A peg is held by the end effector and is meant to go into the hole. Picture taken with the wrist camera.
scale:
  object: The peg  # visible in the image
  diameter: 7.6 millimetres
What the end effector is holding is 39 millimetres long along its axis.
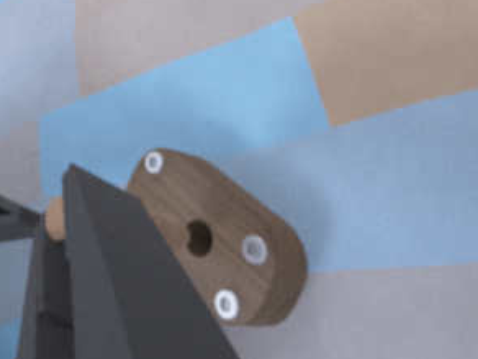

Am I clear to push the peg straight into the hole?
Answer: Yes. It's lined up and straight, so guide it straight in.
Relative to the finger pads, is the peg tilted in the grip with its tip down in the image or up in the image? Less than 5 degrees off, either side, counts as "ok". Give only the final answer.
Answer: ok
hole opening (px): (198, 238)
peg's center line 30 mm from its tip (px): (91, 222)
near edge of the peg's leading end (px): (190, 236)
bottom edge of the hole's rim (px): (197, 257)
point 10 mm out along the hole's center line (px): (171, 234)
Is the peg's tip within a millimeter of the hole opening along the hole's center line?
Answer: no
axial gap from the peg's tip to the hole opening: 5.6 mm
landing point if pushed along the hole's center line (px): (198, 238)
